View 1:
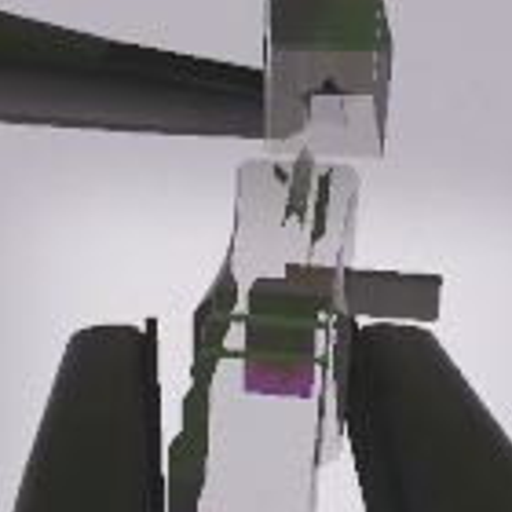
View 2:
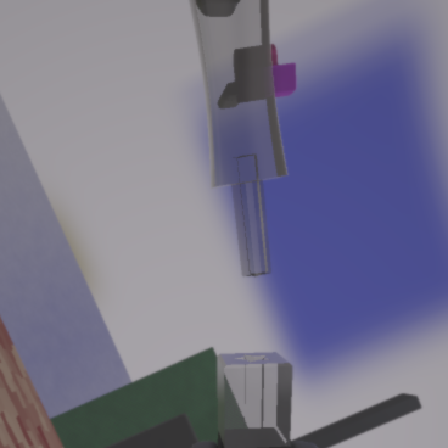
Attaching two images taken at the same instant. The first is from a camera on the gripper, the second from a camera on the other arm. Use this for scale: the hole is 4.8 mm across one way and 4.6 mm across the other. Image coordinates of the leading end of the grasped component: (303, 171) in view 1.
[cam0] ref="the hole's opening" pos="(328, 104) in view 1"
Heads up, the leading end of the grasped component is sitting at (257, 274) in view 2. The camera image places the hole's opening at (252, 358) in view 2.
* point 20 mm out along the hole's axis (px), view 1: (341, 222)
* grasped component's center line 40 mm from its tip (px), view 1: (259, 430)
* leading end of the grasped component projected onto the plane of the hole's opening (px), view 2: (256, 361)
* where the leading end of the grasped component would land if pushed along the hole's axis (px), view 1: (299, 104)

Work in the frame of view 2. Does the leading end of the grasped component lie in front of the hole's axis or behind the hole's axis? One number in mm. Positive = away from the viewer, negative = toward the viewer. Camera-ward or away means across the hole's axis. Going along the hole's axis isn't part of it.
-2.3

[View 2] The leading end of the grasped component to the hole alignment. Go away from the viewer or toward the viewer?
away

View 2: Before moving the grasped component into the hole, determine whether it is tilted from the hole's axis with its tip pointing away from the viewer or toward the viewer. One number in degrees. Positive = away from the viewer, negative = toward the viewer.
+7

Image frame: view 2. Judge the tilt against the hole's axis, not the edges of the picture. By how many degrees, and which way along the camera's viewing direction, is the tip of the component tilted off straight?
7° away from the camera

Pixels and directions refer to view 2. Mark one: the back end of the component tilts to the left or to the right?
left
